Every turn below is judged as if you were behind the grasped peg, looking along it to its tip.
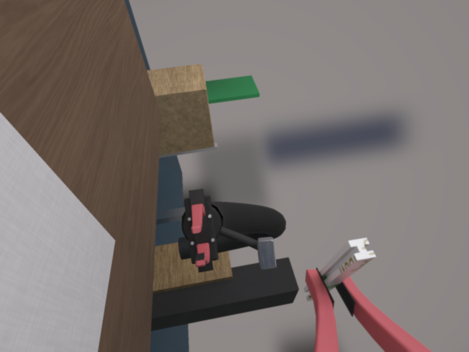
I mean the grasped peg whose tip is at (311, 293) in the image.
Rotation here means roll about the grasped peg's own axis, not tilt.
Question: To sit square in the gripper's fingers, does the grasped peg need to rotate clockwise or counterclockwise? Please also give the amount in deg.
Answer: clockwise, 11°
